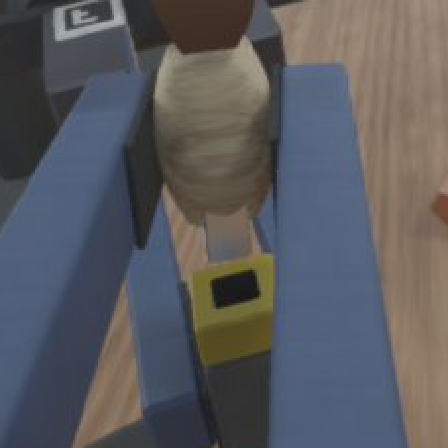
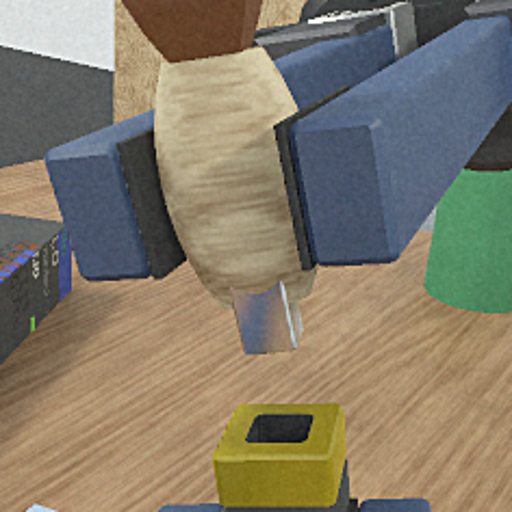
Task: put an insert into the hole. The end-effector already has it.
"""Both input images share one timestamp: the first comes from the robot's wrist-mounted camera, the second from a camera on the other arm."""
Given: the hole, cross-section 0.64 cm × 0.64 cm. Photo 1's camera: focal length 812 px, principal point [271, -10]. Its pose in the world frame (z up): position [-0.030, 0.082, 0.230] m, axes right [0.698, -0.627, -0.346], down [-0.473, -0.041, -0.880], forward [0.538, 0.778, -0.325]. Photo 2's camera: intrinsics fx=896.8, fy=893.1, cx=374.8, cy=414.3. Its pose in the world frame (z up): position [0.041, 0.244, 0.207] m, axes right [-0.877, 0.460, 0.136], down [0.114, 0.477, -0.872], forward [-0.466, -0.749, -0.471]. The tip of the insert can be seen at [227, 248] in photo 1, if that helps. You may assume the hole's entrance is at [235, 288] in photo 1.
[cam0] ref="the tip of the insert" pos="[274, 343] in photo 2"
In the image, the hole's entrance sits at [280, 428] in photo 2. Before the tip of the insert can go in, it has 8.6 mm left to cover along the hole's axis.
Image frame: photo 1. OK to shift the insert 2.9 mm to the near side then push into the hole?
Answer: No. That move goes the wrong way. Swing the insert's tail end 6 deg left, pivoting on its tip. Shift the insert 2.9 mm to the far side. Then guide it straight in.
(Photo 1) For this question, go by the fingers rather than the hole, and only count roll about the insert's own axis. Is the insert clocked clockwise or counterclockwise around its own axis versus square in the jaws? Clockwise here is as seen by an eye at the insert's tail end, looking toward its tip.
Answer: counterclockwise
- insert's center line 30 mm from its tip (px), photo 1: [206, 30]
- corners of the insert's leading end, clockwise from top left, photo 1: [204, 239], [246, 232], [252, 257], [208, 264]
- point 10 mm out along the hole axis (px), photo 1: [221, 226]
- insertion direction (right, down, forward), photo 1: [0.17, 0.93, 0.32]
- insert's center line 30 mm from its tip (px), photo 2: [207, 36]
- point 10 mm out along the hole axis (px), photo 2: [270, 340]
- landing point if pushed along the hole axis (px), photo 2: [282, 415]
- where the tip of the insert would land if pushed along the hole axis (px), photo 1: [239, 301]
